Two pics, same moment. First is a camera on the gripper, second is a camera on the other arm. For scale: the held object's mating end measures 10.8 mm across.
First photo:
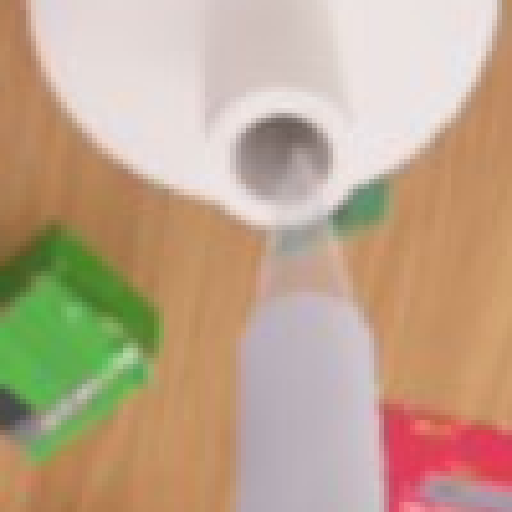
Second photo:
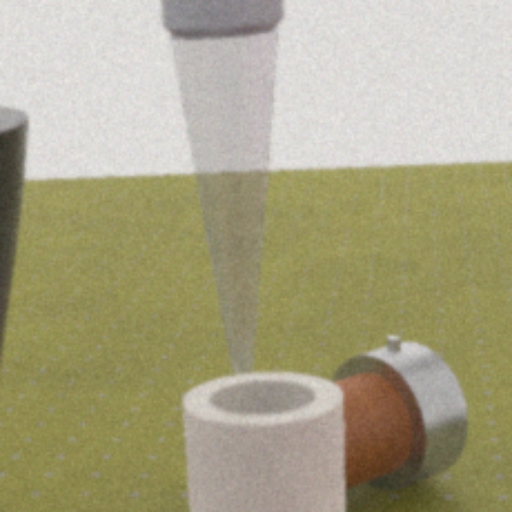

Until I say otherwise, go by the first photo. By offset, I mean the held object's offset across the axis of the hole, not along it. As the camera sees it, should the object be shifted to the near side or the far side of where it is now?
the far side
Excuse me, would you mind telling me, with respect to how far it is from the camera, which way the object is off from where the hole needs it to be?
Too near the camera
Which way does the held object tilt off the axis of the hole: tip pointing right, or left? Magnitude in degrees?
right, 2.1°
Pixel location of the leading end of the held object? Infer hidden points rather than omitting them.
(297, 154)
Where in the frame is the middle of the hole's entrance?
(282, 159)
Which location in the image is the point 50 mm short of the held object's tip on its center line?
(307, 444)
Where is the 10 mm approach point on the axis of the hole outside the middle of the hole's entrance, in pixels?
(286, 205)
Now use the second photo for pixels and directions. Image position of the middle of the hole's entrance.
(262, 397)
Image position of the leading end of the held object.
(242, 370)
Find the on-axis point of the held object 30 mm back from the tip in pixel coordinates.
(227, 87)
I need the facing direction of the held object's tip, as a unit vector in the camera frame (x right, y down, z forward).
[0.08, 0.91, 0.40]
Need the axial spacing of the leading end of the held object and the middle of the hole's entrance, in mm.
3 mm
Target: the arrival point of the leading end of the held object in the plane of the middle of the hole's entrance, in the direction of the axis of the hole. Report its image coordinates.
(243, 393)
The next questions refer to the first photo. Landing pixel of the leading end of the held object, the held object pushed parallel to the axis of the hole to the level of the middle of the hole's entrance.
(296, 142)
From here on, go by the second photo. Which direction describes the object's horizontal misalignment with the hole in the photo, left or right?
Left
